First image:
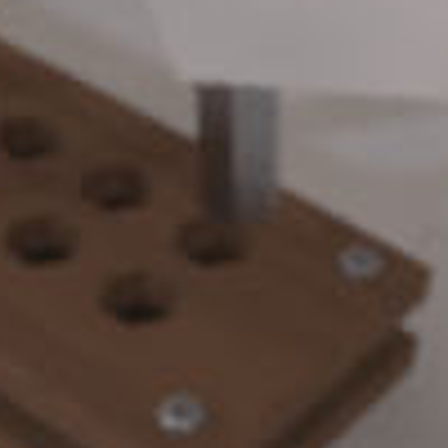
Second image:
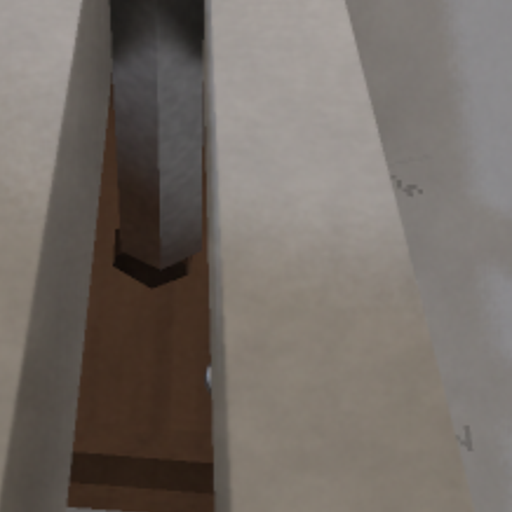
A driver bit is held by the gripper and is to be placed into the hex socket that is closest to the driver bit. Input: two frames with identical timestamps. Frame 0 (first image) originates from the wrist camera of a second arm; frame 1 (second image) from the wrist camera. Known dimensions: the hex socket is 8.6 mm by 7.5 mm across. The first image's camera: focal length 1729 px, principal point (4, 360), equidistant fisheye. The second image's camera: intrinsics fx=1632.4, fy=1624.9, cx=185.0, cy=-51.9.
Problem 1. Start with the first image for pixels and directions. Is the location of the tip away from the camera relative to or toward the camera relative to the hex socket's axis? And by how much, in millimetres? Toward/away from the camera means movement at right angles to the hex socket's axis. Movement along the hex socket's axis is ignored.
Toward, 2 mm

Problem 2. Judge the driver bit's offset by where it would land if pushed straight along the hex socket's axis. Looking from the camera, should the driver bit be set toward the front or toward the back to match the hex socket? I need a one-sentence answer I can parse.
It should be set toward the back.

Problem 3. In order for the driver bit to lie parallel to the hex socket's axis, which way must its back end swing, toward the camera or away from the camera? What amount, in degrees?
Away, 6 deg

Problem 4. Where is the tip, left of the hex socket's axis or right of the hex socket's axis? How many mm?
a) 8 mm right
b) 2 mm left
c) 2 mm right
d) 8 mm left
c

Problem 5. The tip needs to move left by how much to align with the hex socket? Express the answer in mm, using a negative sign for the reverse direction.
+2

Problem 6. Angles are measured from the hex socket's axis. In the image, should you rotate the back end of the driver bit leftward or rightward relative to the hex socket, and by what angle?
Rightward, 4°

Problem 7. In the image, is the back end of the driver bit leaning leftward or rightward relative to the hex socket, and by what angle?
Leftward, 4°

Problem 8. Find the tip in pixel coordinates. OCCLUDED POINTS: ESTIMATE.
(239, 203)

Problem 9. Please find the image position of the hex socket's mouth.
(211, 240)

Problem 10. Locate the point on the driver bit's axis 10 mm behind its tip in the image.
(238, 128)

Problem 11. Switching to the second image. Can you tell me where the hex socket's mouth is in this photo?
(153, 251)

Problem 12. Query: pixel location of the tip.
(161, 235)

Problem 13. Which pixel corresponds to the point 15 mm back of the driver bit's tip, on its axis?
(159, 128)

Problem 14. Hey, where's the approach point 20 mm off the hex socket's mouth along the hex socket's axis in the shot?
(179, 115)

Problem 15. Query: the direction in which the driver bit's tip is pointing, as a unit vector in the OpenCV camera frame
[0.00, 0.73, 0.68]

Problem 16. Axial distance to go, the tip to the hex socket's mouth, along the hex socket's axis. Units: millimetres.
7 mm

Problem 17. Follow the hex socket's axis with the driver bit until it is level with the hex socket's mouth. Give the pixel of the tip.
(153, 277)

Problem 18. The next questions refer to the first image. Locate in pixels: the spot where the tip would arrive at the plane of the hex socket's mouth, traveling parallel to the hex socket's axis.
(235, 253)
